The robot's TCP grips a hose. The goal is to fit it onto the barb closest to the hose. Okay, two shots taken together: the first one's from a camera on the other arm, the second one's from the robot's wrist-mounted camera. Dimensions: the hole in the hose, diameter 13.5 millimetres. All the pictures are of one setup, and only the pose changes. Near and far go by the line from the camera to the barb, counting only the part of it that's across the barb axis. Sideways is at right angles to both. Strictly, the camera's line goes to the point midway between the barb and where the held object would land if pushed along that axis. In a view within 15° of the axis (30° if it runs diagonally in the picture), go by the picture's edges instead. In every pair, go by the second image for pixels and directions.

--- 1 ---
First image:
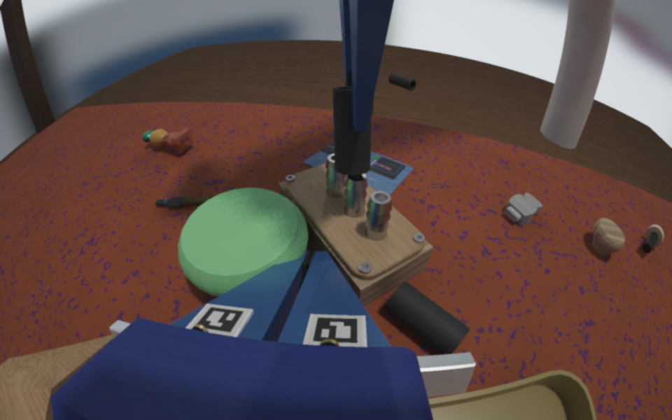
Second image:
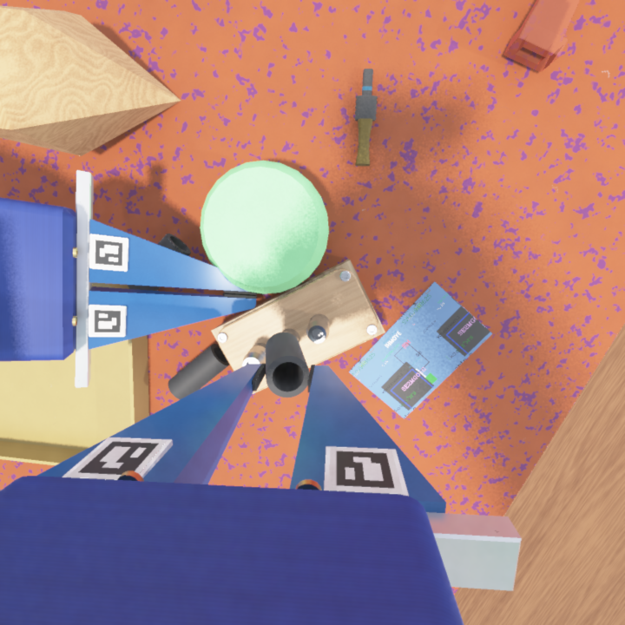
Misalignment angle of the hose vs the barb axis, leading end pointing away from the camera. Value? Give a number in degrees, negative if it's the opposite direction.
6
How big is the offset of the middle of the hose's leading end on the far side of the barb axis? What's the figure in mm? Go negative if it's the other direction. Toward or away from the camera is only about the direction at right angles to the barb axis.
-2.3
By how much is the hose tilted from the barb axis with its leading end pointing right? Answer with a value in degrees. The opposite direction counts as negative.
-10
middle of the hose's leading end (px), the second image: [282, 348]
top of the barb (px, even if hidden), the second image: [283, 350]
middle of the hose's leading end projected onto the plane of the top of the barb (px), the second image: [284, 346]

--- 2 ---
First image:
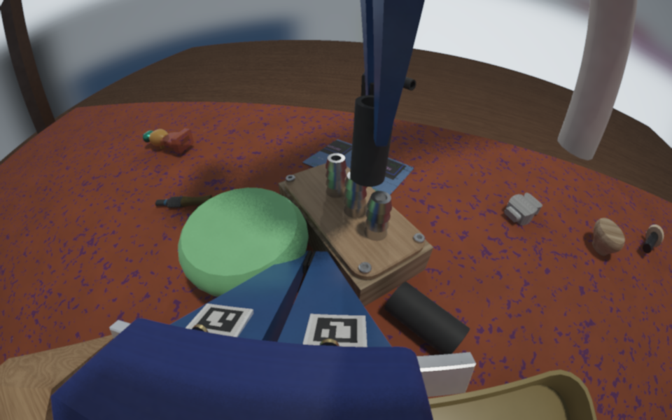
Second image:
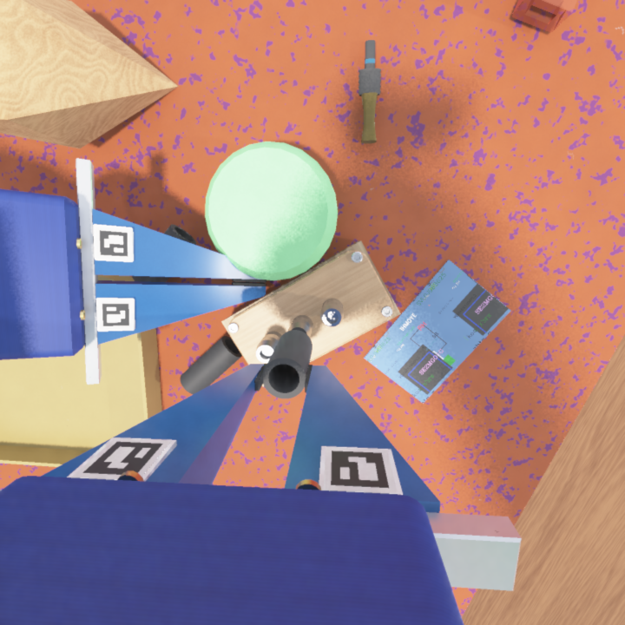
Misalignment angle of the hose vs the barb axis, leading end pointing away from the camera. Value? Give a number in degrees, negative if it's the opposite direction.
-2
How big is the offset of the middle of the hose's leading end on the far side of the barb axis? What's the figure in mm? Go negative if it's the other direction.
5.8
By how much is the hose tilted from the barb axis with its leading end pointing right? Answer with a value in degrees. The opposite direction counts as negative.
-1
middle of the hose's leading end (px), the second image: [295, 346]
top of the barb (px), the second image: [298, 336]
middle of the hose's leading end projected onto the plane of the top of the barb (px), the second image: [295, 346]

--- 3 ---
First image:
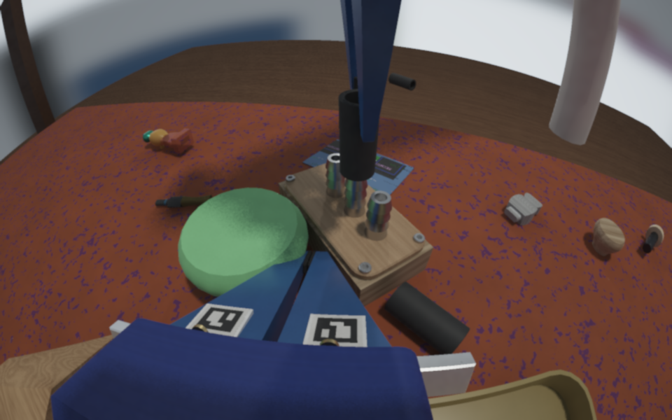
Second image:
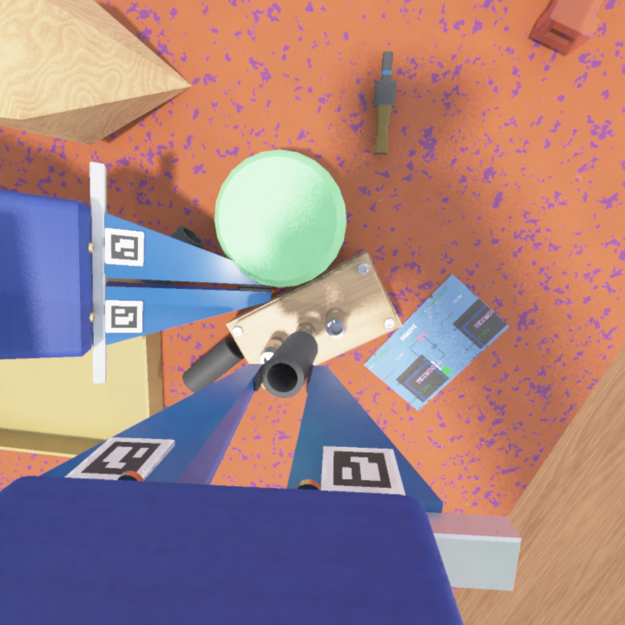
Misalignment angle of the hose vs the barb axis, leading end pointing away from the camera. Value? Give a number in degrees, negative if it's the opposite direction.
0
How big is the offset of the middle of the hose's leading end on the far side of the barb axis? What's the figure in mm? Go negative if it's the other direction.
0.1
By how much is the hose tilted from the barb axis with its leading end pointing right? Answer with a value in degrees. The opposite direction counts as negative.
5
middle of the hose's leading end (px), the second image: [301, 347]
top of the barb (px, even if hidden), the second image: [301, 345]
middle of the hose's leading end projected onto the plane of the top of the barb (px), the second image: [301, 345]

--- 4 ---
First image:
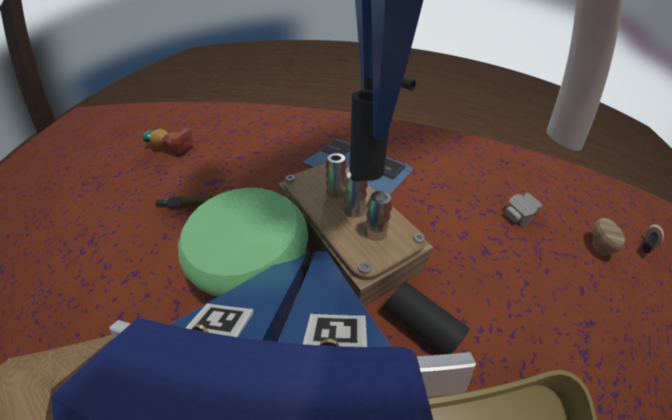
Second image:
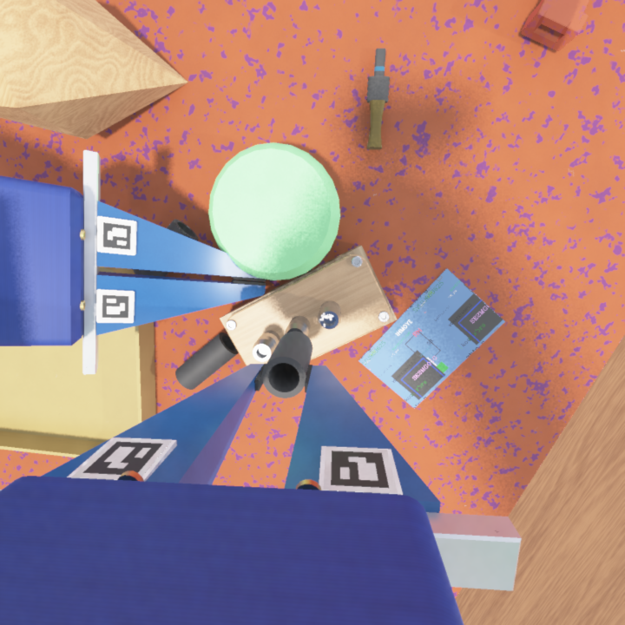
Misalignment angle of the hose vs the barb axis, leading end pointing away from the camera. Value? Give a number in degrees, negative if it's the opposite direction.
0
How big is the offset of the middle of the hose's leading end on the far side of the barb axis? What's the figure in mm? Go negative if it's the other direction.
4.9
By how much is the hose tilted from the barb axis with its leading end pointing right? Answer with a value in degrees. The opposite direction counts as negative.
0
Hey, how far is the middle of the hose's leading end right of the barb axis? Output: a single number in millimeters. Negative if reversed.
2.6
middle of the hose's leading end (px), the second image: [295, 347]
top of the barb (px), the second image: [295, 336]
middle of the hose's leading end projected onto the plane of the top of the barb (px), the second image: [296, 346]

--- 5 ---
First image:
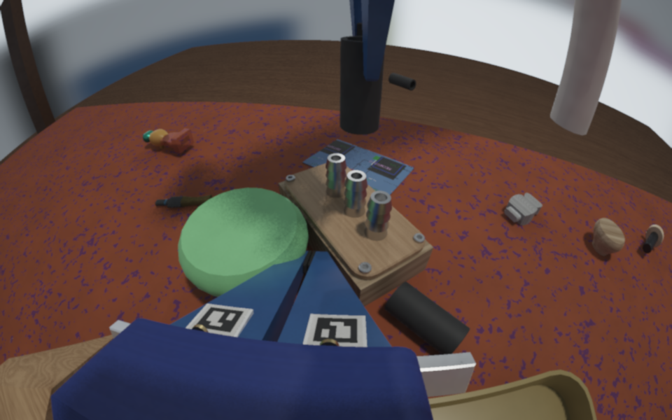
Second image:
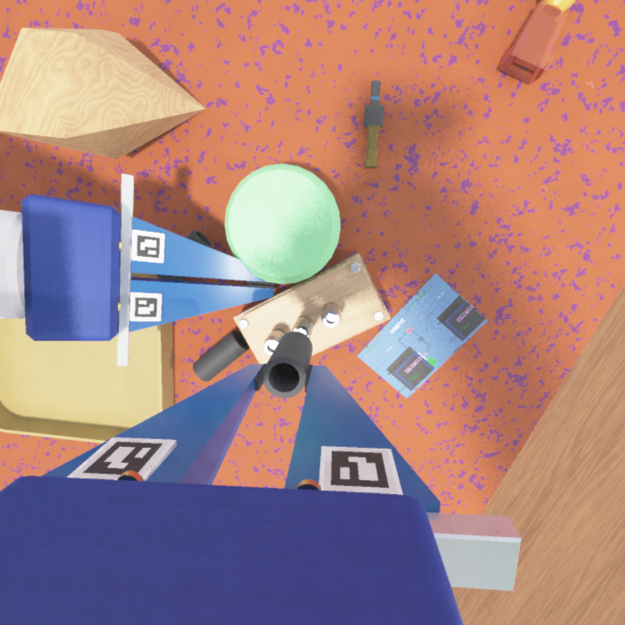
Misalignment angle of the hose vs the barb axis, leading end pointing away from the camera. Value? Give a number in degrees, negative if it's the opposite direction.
0
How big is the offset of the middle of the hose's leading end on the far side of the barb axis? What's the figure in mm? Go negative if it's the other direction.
0.0
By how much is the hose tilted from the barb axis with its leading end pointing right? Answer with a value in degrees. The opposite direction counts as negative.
0
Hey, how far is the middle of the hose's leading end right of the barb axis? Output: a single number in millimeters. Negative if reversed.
0.0
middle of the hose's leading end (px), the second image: [295, 347]
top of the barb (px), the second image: [301, 333]
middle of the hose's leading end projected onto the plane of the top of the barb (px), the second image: [301, 333]

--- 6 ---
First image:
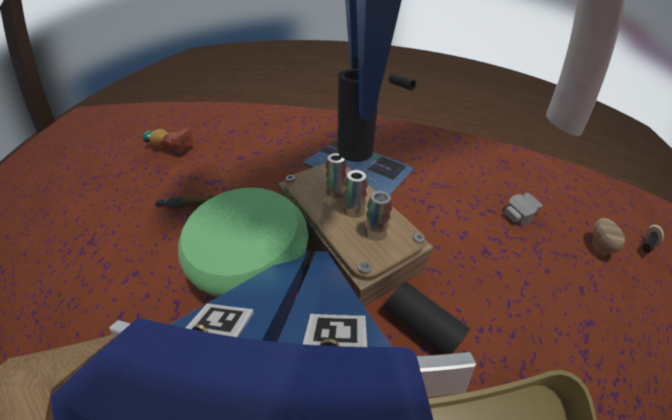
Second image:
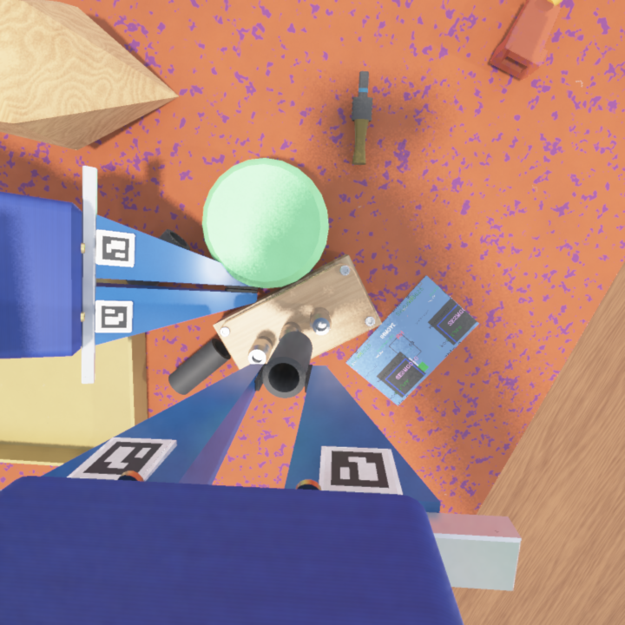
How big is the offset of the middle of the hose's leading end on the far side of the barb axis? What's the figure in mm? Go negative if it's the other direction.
-1.5
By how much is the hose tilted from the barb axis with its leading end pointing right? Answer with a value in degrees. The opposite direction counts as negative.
4
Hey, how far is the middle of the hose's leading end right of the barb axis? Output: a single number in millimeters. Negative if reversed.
4.3
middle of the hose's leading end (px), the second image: [295, 347]
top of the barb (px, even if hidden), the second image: [288, 342]
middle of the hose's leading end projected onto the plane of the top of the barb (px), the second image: [296, 341]
